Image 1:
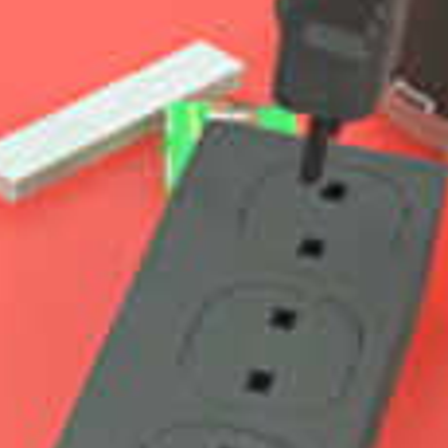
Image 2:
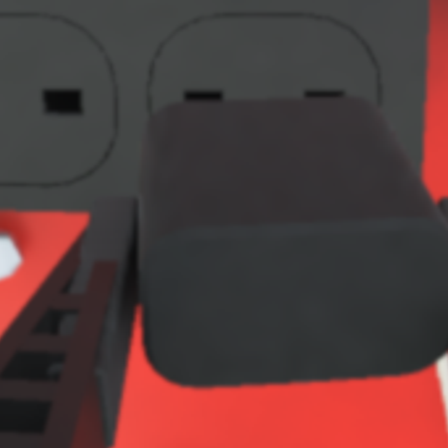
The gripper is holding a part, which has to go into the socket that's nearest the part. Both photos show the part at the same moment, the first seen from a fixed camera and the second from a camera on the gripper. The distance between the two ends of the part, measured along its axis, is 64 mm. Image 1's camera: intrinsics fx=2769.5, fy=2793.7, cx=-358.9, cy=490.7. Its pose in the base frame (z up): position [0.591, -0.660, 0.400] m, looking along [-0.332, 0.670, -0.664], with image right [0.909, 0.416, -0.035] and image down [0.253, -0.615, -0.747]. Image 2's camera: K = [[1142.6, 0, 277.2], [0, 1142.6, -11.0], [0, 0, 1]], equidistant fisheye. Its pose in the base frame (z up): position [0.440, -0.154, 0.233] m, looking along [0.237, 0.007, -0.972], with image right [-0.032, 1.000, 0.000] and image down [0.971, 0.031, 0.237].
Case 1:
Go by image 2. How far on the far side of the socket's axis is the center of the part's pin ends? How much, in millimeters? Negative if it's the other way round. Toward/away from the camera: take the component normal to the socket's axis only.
-2
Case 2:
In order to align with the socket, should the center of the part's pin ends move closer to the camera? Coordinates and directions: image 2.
No
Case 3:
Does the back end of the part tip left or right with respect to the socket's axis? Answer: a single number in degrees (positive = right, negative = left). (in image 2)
6
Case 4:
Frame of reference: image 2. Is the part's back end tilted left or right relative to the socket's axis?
Right
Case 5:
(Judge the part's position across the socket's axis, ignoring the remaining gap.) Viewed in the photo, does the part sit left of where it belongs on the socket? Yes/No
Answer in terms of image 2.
Yes
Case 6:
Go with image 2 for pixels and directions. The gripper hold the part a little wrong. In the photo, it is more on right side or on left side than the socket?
Left side
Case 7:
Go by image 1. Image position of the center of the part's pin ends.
(321, 155)
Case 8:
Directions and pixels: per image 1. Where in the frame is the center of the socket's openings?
(323, 218)
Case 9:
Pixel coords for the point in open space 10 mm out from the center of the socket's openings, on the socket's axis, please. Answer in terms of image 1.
(329, 180)
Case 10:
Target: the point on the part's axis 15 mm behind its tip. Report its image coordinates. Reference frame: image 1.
(331, 92)
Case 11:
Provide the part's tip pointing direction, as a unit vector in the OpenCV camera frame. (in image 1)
[0.00, 0.81, 0.59]
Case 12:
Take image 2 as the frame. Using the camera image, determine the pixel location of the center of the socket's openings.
(264, 103)
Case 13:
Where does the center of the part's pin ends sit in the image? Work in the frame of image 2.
(256, 124)
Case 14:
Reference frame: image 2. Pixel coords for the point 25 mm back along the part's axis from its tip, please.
(270, 181)
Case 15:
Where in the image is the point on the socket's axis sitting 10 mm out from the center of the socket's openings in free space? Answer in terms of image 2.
(263, 122)
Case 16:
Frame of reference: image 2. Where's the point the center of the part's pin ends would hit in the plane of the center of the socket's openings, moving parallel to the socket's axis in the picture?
(257, 91)
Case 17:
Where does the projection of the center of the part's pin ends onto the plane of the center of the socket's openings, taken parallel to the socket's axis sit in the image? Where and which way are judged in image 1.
(311, 219)
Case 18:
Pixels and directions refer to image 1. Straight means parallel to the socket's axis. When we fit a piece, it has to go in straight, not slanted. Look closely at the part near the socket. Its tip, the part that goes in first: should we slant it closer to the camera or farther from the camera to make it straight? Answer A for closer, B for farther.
B
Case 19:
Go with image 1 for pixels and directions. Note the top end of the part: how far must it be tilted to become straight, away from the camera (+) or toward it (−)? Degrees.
-6°
